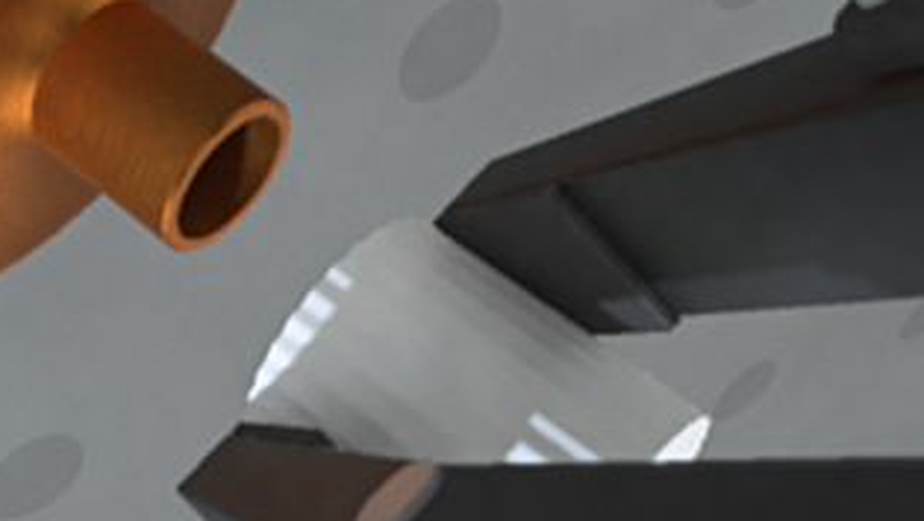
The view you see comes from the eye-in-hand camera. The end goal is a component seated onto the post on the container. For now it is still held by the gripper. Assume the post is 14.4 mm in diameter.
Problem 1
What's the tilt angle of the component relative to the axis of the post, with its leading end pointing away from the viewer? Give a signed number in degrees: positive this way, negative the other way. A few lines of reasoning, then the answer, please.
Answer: If it were straight, the component would be seen about 71° from end-on
It's seen about 72° from end-on
Its tail end leans 72 - 71 = 1° away from the viewer, so its leading end points toward the viewer
So: -1
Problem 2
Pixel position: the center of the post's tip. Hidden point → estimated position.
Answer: [229, 179]
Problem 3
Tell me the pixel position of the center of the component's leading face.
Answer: [337, 334]
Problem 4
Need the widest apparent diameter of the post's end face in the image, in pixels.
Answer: 183 px
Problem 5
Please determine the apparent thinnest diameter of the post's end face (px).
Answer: 76 px
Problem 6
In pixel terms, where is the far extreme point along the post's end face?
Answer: [257, 202]
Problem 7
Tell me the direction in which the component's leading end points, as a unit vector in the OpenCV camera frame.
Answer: [-0.71, -0.58, 0.41]
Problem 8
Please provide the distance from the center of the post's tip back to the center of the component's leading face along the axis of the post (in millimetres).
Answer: 15.3 mm
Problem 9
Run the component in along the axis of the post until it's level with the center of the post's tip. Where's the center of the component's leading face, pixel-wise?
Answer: [193, 219]
